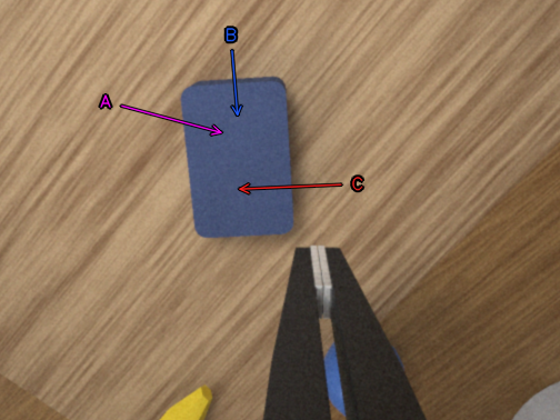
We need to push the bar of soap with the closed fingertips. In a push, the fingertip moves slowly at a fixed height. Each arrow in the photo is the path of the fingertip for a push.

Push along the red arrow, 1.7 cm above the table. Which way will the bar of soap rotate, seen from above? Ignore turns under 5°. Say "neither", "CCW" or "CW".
CW
